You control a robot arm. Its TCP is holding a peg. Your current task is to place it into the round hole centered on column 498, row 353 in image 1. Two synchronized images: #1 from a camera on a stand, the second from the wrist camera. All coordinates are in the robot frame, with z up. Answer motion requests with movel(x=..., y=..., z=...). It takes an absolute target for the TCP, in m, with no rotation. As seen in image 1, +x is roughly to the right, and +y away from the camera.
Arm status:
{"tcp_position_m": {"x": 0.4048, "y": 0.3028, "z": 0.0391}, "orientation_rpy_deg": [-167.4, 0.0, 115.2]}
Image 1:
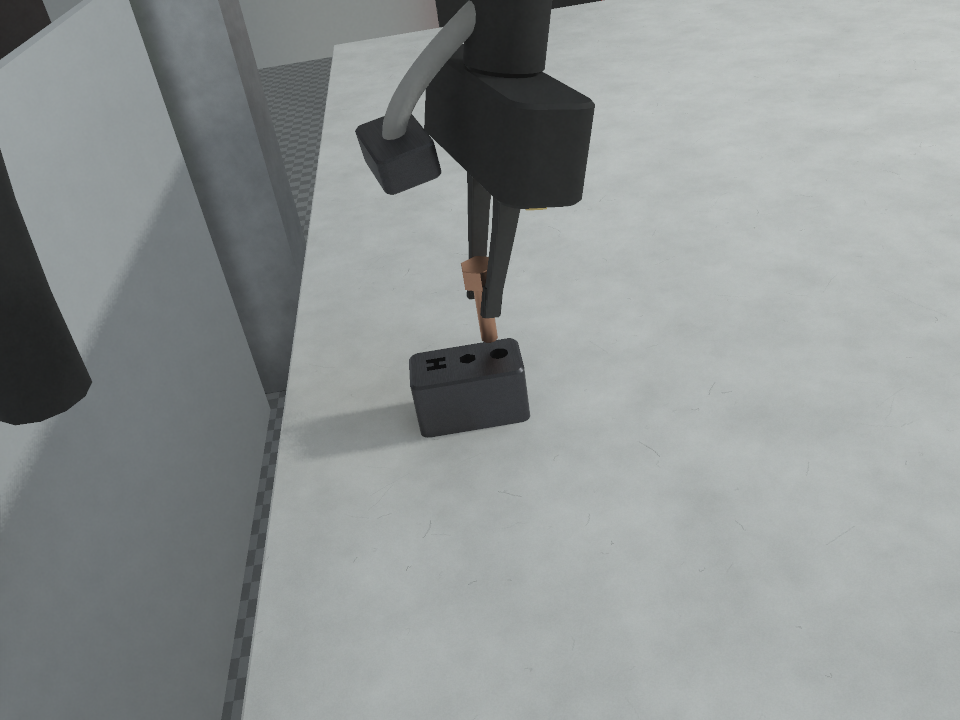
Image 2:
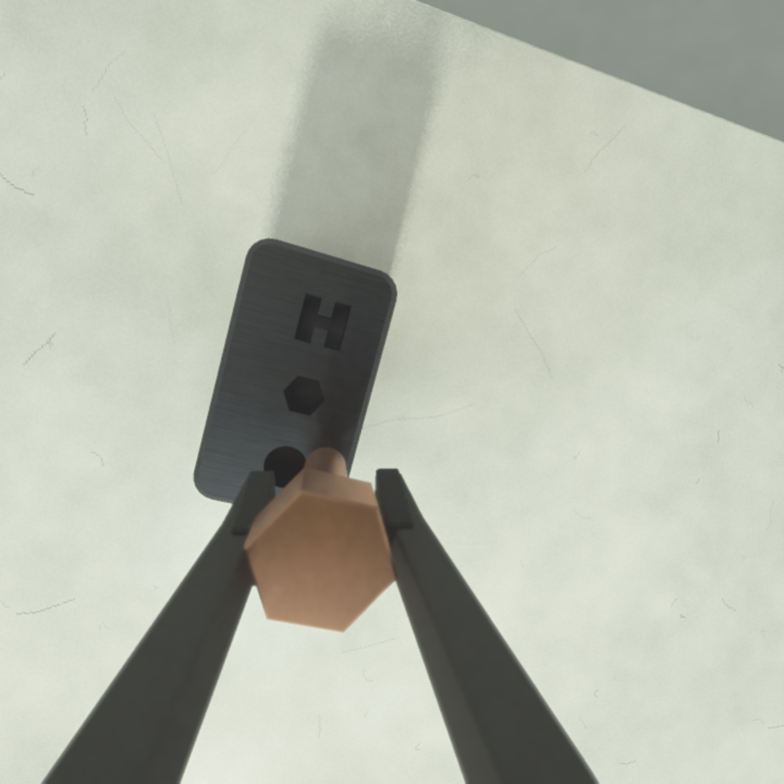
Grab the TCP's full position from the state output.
{"x": 0.4048, "y": 0.3028, "z": 0.0391}
